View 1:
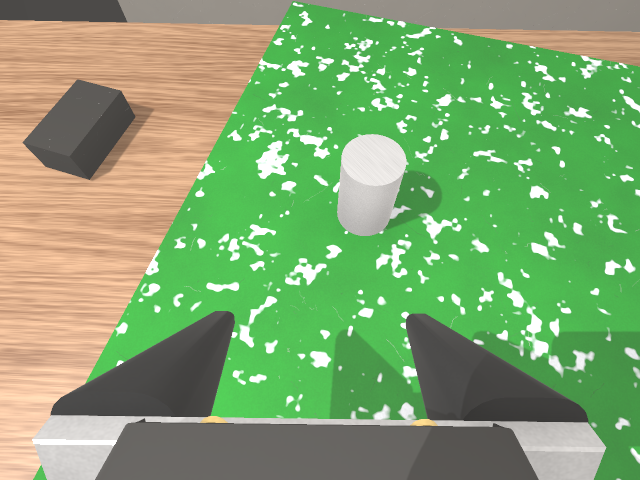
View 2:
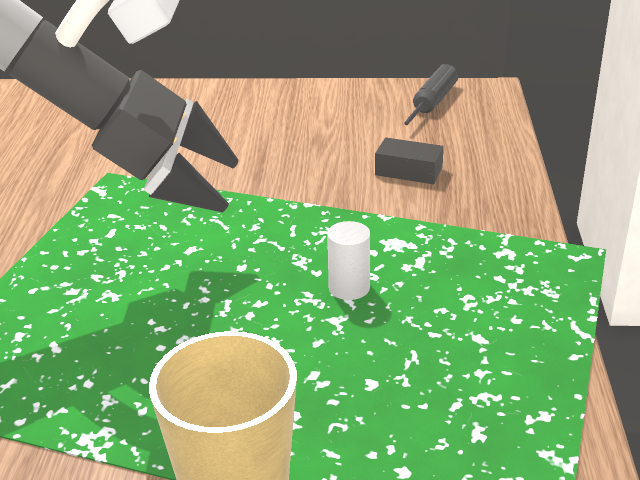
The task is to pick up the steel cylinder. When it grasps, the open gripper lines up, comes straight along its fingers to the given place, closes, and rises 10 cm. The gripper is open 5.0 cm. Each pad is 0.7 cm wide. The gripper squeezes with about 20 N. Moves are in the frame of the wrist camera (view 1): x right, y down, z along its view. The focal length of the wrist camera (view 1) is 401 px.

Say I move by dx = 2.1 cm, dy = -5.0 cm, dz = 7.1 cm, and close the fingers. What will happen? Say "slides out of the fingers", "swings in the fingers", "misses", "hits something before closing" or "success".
success

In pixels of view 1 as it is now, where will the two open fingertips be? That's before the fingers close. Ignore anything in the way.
(311, 182) and (417, 184)

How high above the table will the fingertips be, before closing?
2.8 cm

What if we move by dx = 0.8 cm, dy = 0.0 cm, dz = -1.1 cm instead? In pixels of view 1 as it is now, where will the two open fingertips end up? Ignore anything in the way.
(256, 327) and (445, 329)

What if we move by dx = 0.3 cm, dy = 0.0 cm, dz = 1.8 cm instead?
(256, 308) and (404, 310)

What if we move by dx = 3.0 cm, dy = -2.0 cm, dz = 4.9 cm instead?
(332, 248) and (452, 250)

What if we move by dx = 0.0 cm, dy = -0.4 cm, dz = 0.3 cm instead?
(237, 305) and (403, 307)
